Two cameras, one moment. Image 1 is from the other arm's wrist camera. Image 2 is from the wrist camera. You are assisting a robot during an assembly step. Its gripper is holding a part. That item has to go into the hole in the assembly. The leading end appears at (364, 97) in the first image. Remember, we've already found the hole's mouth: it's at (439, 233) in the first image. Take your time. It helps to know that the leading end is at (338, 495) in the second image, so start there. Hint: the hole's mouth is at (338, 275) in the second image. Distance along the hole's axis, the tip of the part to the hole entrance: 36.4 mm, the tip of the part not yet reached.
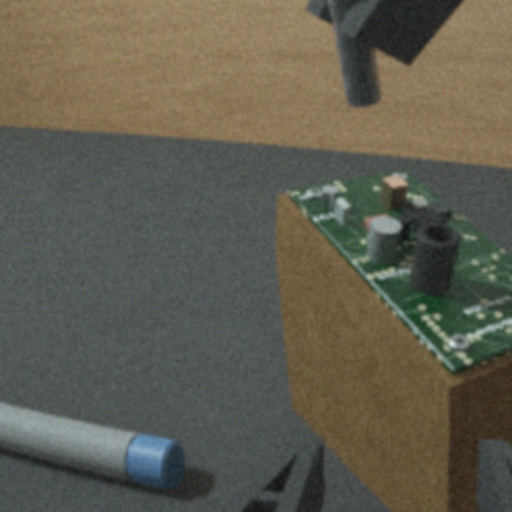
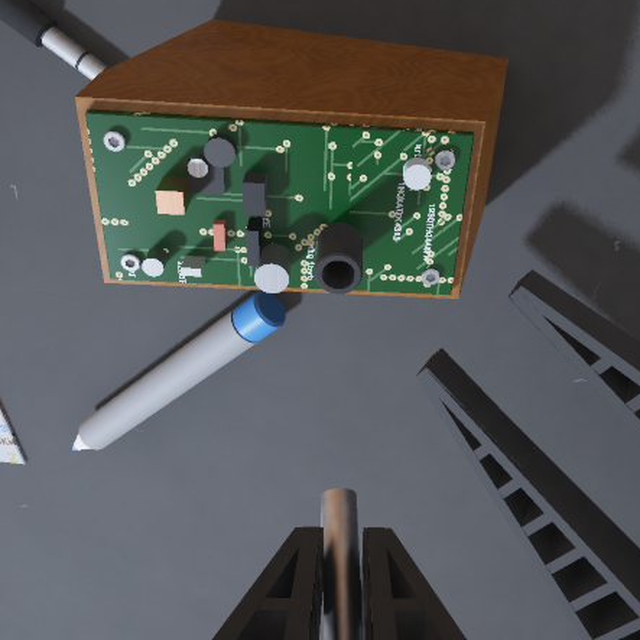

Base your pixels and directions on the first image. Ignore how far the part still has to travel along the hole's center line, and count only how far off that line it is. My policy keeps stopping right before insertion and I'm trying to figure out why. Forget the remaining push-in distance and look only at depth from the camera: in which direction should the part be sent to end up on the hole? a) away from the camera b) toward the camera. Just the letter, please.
a
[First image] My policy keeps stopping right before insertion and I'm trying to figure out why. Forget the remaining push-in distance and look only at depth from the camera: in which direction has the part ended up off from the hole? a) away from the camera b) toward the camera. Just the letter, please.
b
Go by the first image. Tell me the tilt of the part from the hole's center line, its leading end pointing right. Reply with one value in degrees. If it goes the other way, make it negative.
12
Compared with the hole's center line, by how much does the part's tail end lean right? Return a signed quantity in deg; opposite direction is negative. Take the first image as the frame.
-12
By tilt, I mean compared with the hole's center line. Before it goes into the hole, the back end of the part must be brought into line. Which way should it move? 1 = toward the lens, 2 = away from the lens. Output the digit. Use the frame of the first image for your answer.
2
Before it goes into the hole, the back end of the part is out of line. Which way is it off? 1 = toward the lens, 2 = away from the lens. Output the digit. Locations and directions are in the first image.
1
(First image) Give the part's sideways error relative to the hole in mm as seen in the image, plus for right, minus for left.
-19.2 mm
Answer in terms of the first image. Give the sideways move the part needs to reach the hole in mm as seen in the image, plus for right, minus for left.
+19.2 mm
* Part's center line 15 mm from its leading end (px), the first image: (352, 24)
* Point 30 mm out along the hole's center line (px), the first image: (462, 111)
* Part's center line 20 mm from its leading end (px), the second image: (342, 608)
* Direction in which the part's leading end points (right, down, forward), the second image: [-0.07, -0.78, 0.62]
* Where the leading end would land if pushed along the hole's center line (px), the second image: (342, 371)
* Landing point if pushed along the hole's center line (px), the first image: (345, 263)
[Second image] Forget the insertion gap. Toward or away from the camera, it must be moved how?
Toward the camera
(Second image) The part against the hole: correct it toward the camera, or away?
toward the camera
